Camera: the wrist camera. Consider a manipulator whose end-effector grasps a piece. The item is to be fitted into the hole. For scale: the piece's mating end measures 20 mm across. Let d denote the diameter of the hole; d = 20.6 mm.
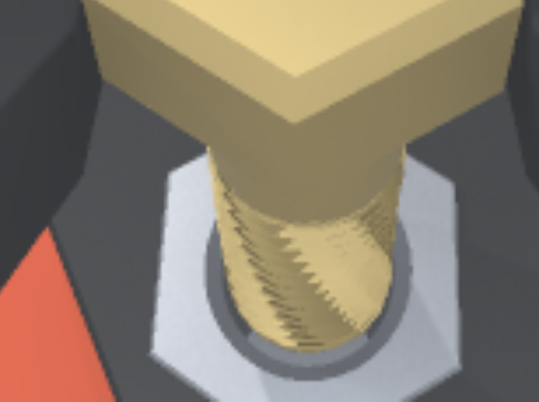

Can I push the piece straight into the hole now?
Yes. It's lined up and straight, so guide it straight in.
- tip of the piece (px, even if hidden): [308, 264]
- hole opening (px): [308, 265]
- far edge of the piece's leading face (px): [308, 186]
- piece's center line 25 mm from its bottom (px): [307, 187]
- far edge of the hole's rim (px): [308, 176]
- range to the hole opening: 18.9 cm
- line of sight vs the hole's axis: 17°
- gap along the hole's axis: 0.2 mm
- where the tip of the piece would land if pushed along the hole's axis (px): [308, 265]
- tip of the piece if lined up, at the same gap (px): [308, 264]
